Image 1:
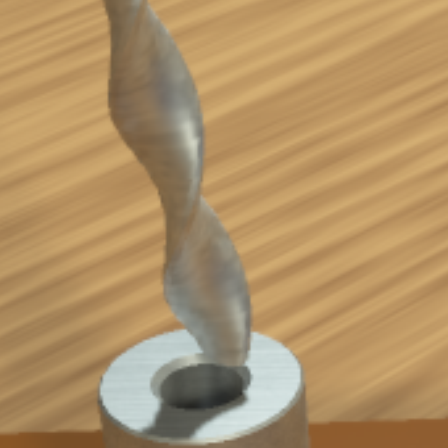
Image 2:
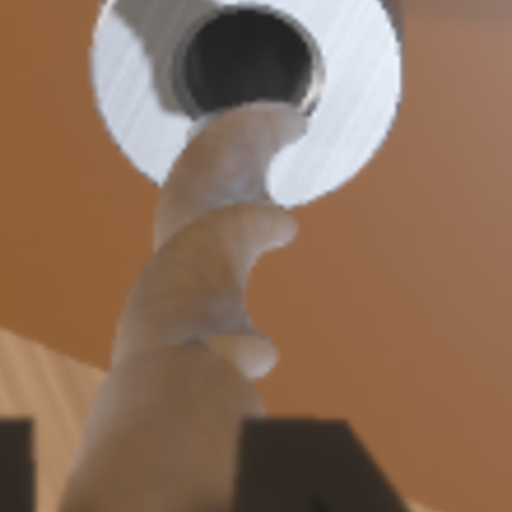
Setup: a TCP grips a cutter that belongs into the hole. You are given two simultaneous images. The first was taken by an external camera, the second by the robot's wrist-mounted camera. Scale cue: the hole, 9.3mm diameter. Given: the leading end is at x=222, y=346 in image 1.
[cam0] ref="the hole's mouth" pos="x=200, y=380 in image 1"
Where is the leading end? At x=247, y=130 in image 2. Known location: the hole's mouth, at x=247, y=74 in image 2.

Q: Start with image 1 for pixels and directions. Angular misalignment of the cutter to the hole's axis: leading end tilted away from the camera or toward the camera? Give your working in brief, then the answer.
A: If it were straight, the cutter would be seen about 57° from end-on
It's seen about 53° from end-on
Its back end leans 57 - 53 = 4° toward the camera, so its leading end points away from the camera
Final answer: away
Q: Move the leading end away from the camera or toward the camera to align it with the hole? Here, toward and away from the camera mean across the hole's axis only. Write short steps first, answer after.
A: Image 1: leading end at x=222, y=346, hole at x=200, y=380
Image 2: leading end at x=247, y=130, hole at x=247, y=74
Let g be the gap along the axis, d the offset away from image 1's camera, and s the offset to the right in image 1
s ≈ 2.7 mm
In image 1 it looks 3.4 mm out along the axis: 0.83 g + 0.55 d = 3.4
In image 2 it looks 0.4 mm across the axis (right is positive): 0.97 d - 0.22 s = 0.4
Solving: g = 3.4 mm, d = 1.0 mm
Final answer: toward
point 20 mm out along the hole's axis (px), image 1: x=183, y=220
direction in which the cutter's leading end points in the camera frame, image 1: [0.15, 0.76, 0.64]
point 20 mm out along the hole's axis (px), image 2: x=235, y=198
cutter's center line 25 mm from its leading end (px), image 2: x=221, y=242
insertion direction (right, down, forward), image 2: [0.01, -0.40, 0.92]
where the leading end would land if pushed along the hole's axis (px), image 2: x=249, y=110
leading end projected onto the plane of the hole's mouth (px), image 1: x=224, y=373
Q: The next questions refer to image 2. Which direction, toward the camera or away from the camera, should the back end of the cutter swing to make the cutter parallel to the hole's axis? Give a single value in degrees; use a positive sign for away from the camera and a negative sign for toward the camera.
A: 9
